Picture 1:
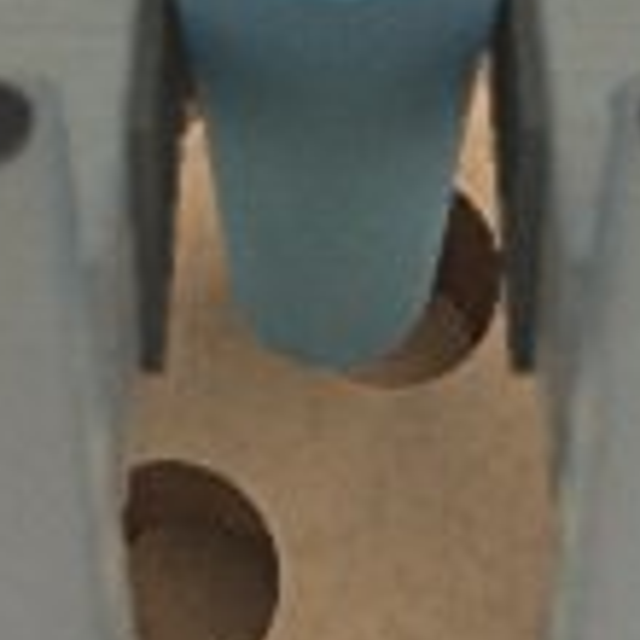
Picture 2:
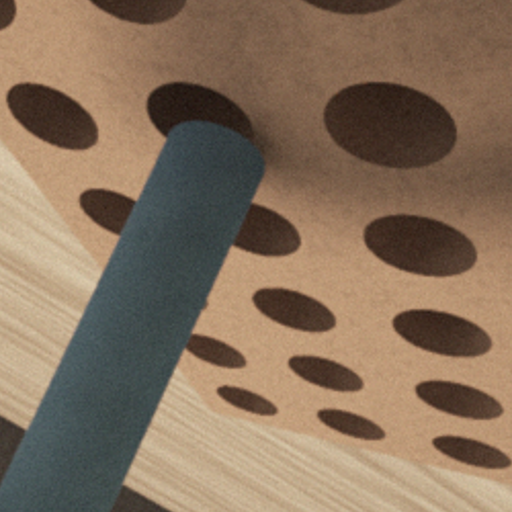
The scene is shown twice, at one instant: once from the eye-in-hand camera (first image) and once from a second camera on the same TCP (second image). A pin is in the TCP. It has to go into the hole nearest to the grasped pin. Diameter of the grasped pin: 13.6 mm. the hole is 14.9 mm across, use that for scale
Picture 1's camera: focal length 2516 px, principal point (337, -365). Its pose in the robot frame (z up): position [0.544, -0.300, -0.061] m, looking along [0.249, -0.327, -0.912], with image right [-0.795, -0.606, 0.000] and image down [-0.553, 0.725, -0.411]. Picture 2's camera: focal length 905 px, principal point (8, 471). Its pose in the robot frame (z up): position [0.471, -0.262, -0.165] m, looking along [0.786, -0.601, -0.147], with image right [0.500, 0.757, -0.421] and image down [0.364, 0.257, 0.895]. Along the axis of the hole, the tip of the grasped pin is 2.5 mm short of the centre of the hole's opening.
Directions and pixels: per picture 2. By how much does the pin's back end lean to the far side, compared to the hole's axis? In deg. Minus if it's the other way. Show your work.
If it were straight, the pin would be seen about 59° from end-on
It's seen about 59° from end-on
Its back end leans 59 - 59 = 0°
Answer: 0
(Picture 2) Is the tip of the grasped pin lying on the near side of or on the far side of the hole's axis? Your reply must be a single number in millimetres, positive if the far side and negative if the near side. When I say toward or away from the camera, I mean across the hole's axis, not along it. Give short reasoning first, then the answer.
Leading end at (215, 155), hole at (199, 122)
Gap along the axis ≈ 2.5 mm
Pushed straight in, it lands at (223, 139)
Its miss has a component of 6.6 px to the far side
Scale that way ≈ 4.4 px/mm
Offset = 6.6 / 4.4 = 1.5 mm
Answer: 1.5
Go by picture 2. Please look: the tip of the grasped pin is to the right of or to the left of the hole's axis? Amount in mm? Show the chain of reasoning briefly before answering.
Leading end at (215, 155), hole at (199, 122)
Gap along the axis ≈ 2.5 mm
Pushed straight in, it lands at (223, 139)
Its miss has a component of 29.0 px right
Scale that way ≈ 7.62 px/mm
Offset = 29.0 / 7.62 = 3.8 mm
Answer: Right, 3.8 mm
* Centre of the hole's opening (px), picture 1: (391, 274)
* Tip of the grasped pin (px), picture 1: (331, 264)
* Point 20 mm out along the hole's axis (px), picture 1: (398, 215)
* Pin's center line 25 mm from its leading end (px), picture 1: (333, 183)
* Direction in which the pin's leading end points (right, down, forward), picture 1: [-0.01, 0.41, 0.91]
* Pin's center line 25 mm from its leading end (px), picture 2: (138, 320)
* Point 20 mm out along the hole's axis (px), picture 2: (138, 253)
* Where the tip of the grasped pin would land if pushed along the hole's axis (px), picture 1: (331, 271)
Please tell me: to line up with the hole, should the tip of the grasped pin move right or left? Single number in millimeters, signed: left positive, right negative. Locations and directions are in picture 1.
-4.1
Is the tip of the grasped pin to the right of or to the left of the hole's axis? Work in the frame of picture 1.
Left
